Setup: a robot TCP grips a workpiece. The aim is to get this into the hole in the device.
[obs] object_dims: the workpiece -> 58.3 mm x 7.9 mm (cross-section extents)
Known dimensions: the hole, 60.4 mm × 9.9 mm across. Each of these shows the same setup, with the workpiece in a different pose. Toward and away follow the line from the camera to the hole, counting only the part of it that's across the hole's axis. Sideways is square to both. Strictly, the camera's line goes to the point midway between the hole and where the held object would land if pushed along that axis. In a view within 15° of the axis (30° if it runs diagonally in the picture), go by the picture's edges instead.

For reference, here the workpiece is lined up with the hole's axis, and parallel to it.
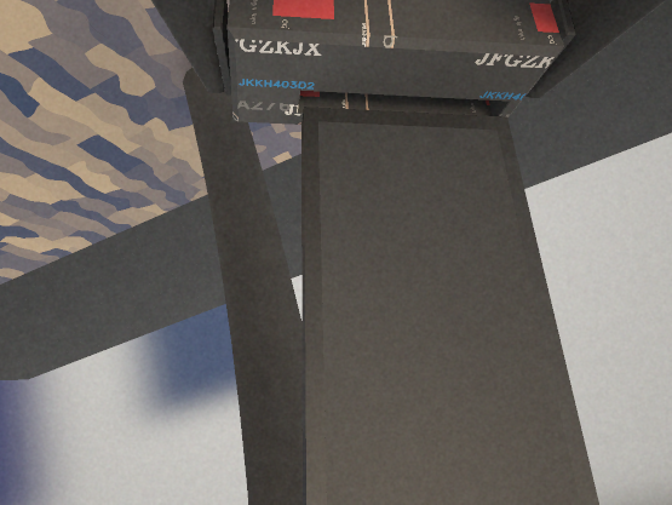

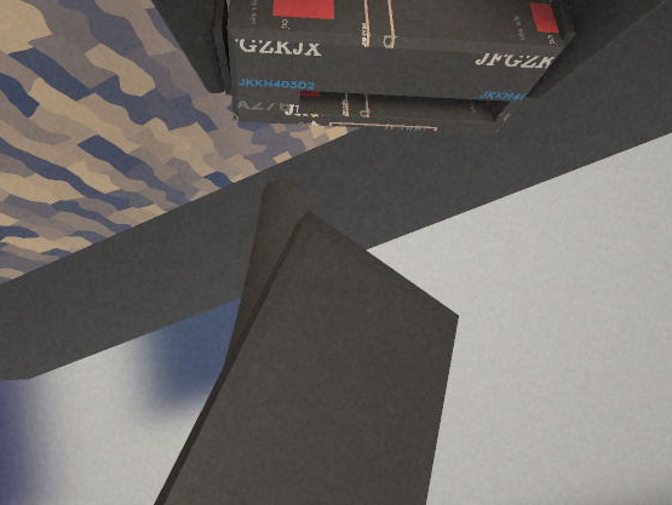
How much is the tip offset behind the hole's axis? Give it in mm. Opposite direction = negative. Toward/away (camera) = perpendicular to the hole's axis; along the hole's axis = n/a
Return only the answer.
26.7
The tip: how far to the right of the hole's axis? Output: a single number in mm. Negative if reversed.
-11.1
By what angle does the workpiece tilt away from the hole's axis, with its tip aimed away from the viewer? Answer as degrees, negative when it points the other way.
20
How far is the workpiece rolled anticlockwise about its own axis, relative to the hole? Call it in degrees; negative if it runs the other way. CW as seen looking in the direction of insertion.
-22
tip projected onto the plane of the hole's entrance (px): (370, 159)
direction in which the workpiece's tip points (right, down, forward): [0.37, -0.69, 0.62]
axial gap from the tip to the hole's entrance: 39.9 mm

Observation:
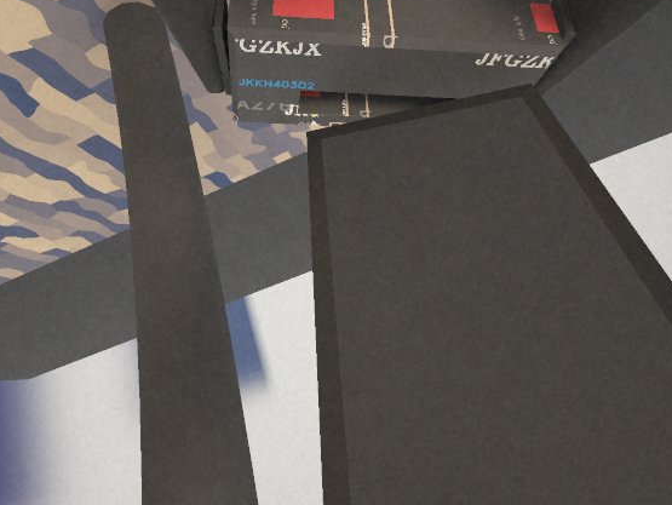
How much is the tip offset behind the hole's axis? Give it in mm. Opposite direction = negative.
-7.1
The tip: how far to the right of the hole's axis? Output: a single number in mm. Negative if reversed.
3.3
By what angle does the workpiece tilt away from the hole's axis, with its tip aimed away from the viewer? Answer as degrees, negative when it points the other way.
18
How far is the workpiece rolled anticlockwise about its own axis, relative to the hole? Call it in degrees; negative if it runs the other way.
19
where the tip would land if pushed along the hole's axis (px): (411, 89)
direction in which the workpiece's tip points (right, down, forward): [0.00, -0.71, 0.71]
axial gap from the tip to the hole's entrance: 10.4 mm

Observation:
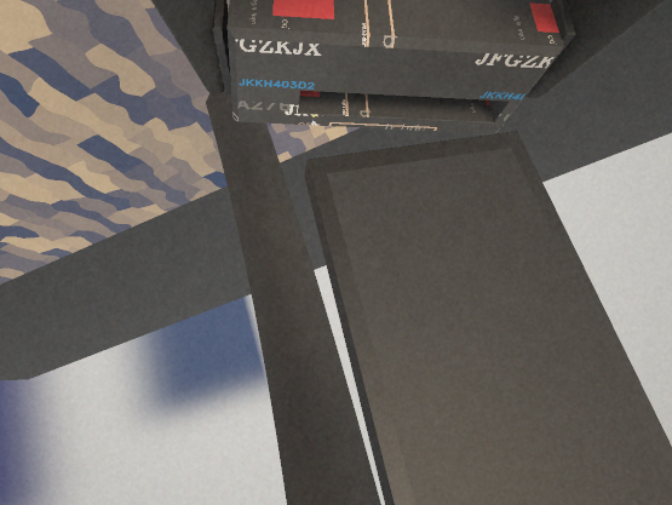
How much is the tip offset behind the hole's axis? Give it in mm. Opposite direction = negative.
-4.1
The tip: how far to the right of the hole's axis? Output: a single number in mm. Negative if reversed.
1.2
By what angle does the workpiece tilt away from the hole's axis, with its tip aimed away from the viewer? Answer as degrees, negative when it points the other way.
-4
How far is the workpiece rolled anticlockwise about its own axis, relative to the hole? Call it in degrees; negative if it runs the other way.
0
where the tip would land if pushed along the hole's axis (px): (404, 98)
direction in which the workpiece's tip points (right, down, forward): [-0.20, -0.89, 0.42]
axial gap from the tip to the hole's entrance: 18.5 mm

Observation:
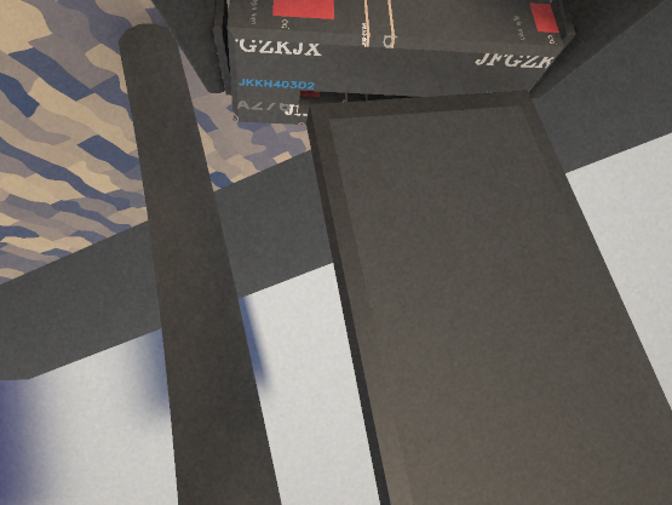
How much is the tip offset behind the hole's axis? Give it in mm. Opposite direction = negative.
-11.6
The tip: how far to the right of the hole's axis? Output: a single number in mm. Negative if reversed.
4.2
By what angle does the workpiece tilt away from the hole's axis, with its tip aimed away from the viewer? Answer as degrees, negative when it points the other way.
-3
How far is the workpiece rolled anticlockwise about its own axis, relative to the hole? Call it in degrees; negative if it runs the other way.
-1
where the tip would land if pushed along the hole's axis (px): (413, 78)
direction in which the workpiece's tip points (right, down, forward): [-0.14, -0.90, 0.42]
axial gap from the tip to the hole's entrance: 9.4 mm

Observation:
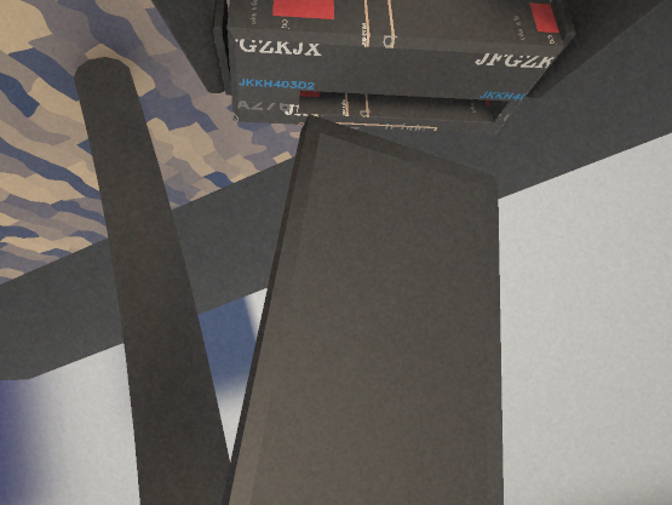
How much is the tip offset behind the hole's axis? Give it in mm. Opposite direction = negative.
3.1
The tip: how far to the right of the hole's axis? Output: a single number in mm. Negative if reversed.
-1.7
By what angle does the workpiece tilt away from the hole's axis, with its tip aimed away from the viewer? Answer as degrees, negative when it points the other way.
4
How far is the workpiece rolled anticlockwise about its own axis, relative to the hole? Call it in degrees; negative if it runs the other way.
-12
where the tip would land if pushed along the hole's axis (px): (396, 114)
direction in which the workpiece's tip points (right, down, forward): [0.18, -0.88, 0.44]
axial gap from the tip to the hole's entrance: 13.6 mm

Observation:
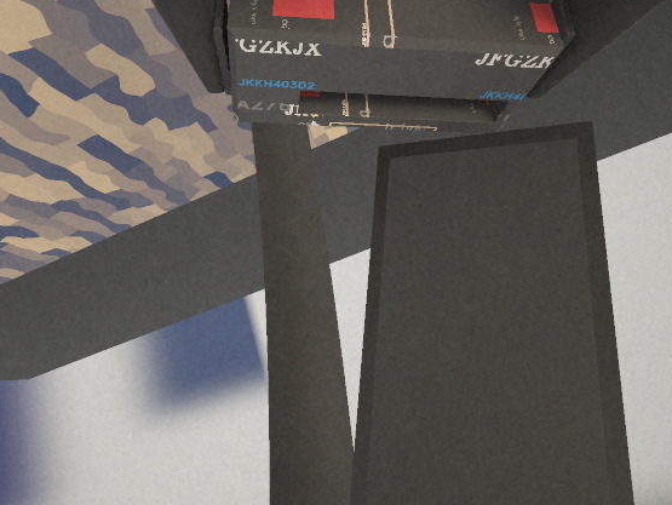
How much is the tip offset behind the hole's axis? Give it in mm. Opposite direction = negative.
15.3
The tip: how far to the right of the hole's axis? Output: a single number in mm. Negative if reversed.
19.4
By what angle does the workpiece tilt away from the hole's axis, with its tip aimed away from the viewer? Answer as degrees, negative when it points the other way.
-1
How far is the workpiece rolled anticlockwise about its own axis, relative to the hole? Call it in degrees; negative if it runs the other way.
30
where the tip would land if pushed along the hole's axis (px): (473, 123)
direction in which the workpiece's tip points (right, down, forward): [0.14, -0.92, 0.36]
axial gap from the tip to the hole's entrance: 6.6 mm

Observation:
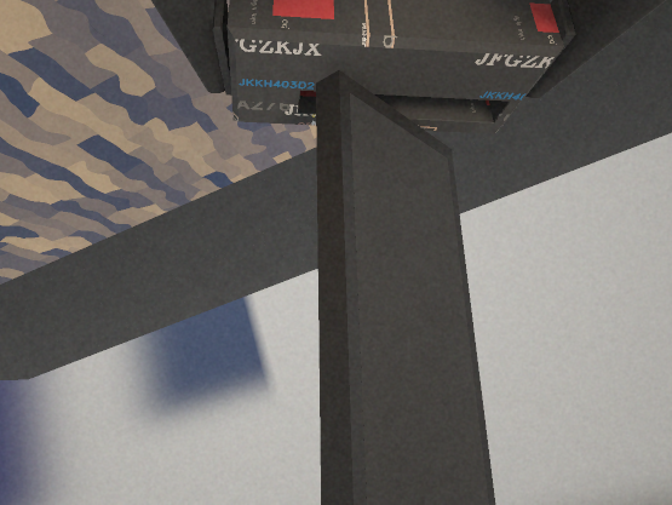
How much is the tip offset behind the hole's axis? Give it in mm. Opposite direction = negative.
1.9
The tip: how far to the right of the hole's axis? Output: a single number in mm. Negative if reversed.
-3.1
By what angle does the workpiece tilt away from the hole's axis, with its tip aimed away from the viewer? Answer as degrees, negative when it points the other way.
-5
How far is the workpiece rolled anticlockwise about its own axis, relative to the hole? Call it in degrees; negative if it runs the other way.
-41
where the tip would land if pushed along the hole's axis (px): (391, 113)
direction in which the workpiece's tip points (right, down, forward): [0.01, -0.94, 0.35]
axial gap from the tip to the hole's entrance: 2.3 mm
